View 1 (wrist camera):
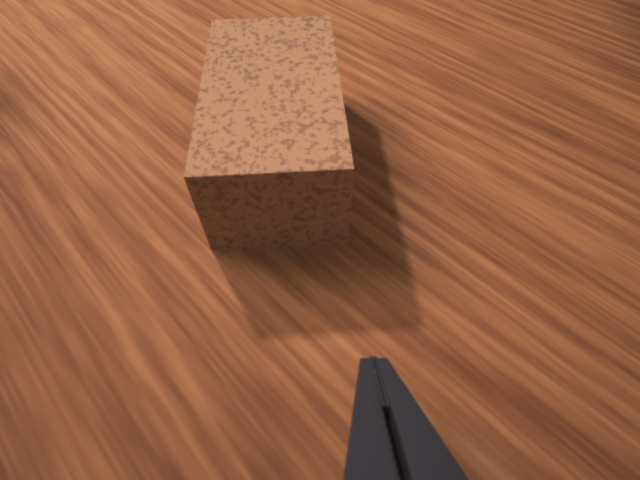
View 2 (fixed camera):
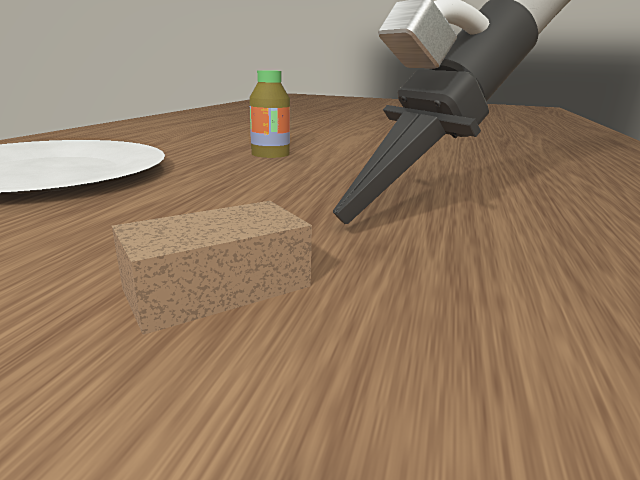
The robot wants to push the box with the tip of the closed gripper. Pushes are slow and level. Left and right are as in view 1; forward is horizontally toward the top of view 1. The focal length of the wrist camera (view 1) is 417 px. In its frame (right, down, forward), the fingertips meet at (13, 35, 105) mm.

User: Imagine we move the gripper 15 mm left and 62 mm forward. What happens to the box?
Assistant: It slides along with almost no turn.

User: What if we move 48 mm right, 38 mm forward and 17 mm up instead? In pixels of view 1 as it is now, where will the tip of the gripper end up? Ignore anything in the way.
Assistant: (543, 218)

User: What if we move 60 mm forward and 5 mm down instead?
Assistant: (358, 209)
